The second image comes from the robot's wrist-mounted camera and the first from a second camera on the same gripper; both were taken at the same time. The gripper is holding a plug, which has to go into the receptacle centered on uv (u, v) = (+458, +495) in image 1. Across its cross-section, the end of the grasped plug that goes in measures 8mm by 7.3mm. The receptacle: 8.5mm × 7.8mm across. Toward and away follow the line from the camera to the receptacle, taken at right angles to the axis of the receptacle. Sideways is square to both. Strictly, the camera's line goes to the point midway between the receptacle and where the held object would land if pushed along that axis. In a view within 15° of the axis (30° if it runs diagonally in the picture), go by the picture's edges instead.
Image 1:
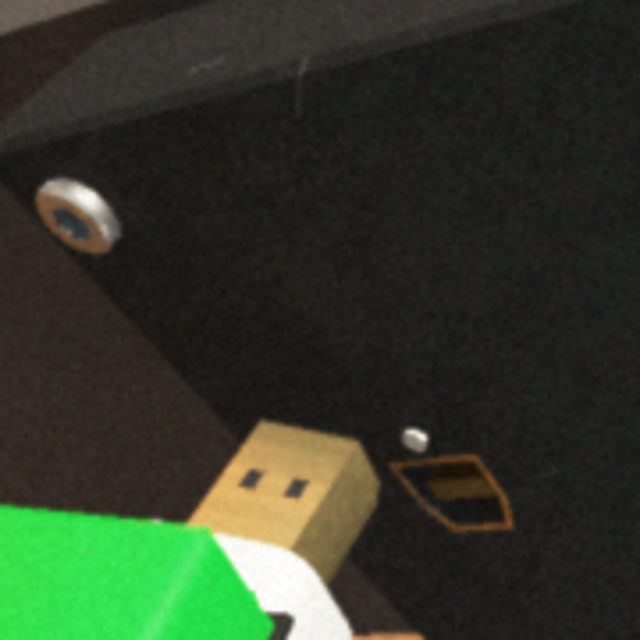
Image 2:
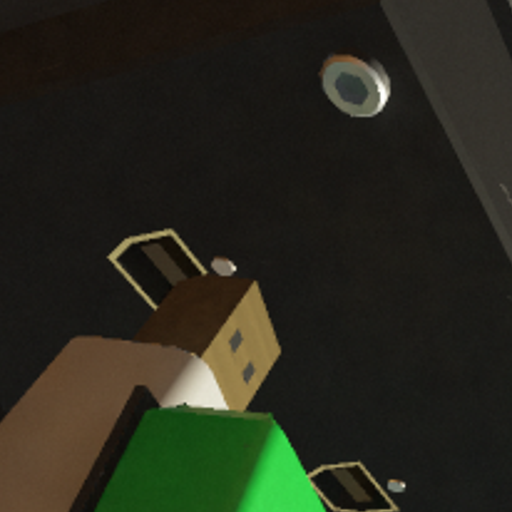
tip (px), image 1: (329, 463)
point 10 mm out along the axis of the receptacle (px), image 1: (414, 577)
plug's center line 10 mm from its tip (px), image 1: (266, 560)
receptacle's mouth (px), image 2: (167, 276)
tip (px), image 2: (230, 310)
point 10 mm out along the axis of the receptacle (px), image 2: (121, 345)
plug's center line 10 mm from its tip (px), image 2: (177, 385)
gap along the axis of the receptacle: 8.5 mm
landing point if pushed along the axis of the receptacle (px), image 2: (265, 251)
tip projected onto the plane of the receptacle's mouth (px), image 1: (374, 391)
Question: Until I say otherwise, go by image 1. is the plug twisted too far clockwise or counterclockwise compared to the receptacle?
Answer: clockwise
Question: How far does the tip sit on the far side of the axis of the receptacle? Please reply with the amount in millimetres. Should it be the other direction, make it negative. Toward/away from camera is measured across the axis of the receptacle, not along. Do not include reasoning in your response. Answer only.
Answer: -6.6
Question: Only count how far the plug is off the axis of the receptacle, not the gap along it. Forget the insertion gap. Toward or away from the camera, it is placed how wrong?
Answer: Too much toward the camera
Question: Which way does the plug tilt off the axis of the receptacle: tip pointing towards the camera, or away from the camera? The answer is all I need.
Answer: towards
